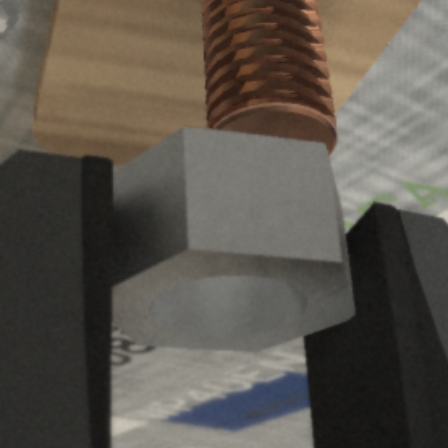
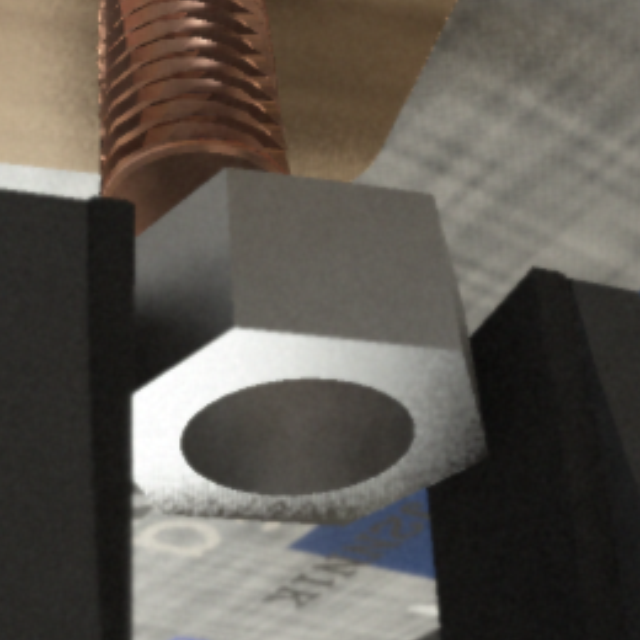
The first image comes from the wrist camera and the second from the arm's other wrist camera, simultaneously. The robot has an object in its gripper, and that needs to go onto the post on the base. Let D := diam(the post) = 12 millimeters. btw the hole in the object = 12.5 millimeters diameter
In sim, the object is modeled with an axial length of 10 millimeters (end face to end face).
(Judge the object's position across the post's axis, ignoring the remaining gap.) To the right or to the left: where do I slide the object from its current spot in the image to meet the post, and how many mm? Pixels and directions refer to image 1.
To the right, 4.7 mm
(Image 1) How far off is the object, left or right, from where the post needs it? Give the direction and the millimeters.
4.7 mm left
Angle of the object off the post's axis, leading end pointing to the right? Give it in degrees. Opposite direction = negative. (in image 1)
-1
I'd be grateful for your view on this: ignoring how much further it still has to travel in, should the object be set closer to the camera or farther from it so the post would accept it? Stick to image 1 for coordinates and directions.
farther
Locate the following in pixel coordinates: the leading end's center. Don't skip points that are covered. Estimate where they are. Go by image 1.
(221, 196)
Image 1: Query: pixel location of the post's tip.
(273, 146)
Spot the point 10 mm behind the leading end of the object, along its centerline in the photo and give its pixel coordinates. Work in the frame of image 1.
(228, 306)
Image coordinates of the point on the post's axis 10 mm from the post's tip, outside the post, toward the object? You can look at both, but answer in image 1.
(280, 249)
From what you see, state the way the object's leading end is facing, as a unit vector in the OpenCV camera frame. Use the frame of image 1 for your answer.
[0.00, -0.93, 0.37]
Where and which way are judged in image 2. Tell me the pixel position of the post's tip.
(197, 215)
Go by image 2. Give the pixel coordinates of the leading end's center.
(285, 287)
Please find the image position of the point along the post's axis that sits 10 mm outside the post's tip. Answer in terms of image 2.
(206, 352)
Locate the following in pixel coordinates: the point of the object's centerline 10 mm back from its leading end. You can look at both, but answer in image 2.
(297, 438)
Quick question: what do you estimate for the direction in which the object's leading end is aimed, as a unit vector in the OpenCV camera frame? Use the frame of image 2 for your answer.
[0.00, -0.87, 0.49]
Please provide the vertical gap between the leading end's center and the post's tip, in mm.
5.3 mm
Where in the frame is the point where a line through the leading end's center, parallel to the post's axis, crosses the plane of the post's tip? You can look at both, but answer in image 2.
(277, 217)
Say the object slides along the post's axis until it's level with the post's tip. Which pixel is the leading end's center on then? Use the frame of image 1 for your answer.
(219, 143)
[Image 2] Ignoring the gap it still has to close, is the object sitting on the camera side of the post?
No
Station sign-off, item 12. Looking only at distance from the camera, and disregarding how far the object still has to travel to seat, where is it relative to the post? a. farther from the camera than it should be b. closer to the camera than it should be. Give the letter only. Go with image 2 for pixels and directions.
a
